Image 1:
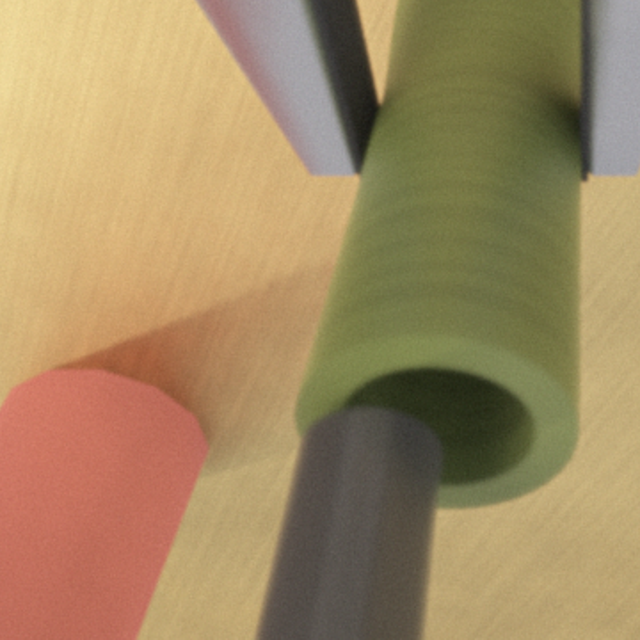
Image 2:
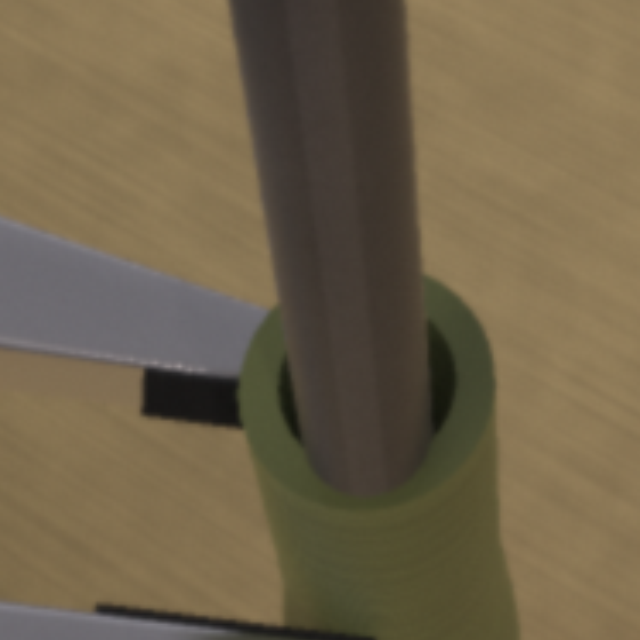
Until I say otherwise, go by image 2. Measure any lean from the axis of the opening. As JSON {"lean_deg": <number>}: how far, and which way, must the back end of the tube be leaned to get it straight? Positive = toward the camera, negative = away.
{"lean_deg": 1.9}

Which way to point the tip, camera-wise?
Away from the camera.

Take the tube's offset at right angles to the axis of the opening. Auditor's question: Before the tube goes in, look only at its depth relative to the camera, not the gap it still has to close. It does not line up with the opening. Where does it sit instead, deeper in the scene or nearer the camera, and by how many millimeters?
Nearer the camera, 5 mm
